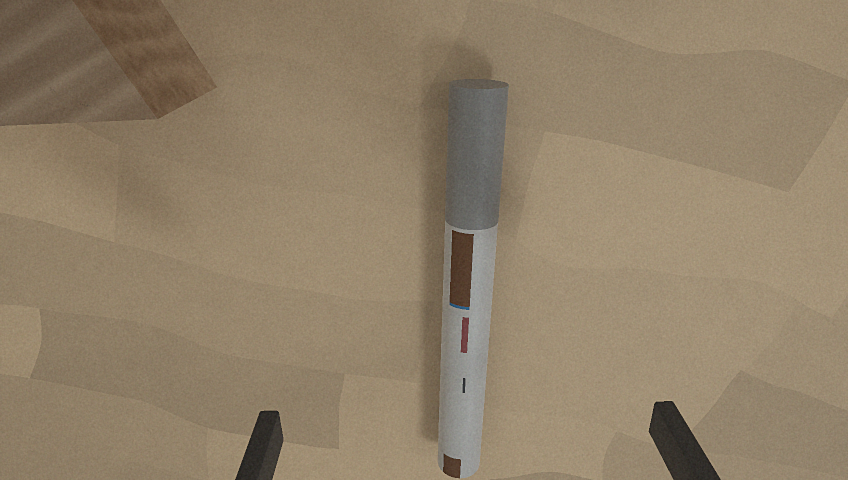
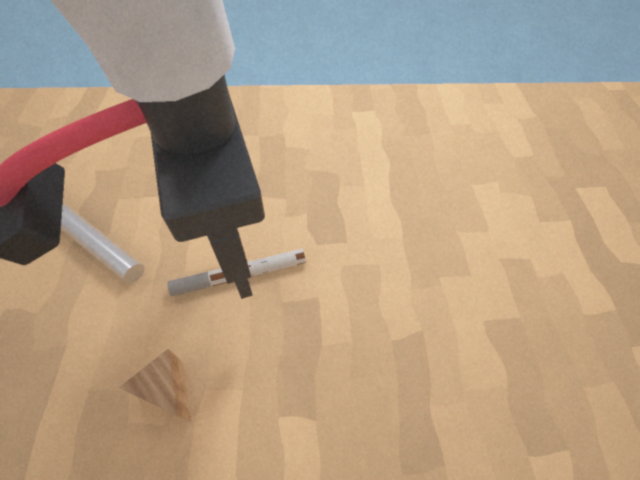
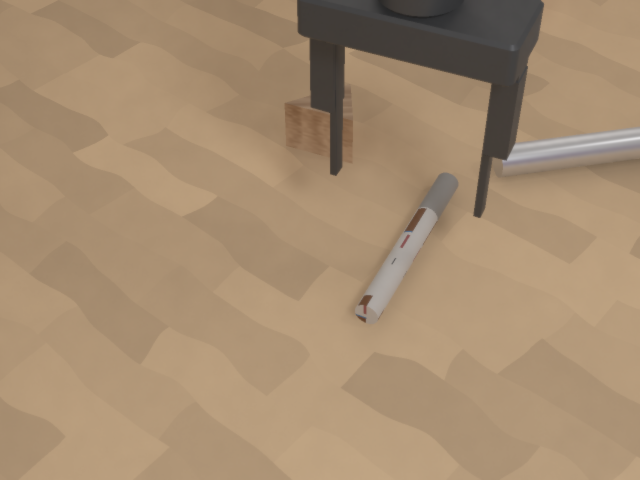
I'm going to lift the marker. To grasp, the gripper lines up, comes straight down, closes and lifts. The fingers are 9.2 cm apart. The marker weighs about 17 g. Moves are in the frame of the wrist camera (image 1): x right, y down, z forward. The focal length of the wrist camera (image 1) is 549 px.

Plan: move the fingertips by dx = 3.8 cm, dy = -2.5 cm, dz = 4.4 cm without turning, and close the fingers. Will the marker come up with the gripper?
Yes
